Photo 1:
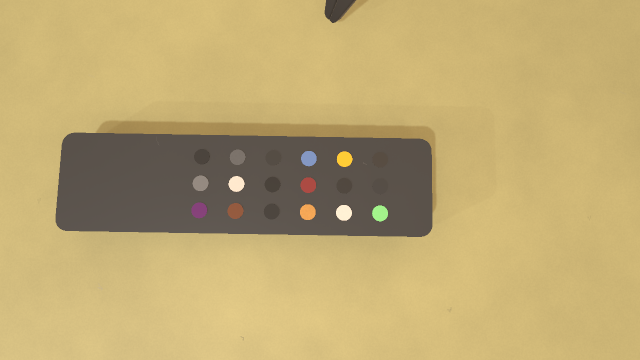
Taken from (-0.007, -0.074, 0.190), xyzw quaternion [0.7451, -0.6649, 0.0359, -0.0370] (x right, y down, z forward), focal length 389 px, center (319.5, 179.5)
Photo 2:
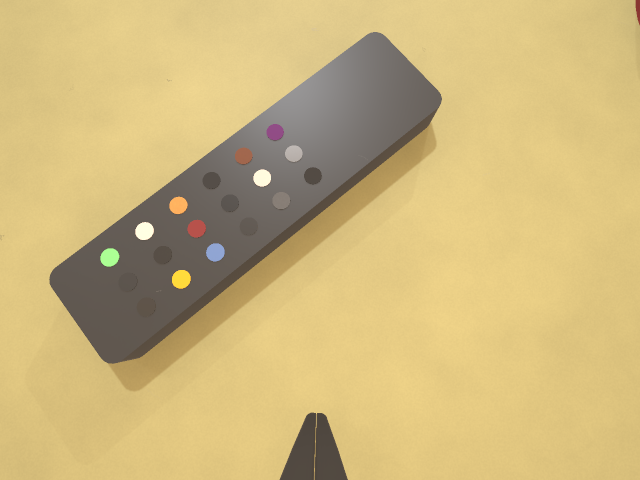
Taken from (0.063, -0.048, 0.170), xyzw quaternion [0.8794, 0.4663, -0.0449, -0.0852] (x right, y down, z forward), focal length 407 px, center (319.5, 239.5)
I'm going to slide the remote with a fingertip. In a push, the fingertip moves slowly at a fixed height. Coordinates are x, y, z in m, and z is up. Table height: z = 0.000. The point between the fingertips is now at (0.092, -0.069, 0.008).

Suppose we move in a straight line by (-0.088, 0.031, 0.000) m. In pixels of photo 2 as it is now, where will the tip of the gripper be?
(260, 186)

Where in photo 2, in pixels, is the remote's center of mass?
(257, 191)

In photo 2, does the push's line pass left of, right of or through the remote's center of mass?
Through it

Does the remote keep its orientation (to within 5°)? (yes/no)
yes
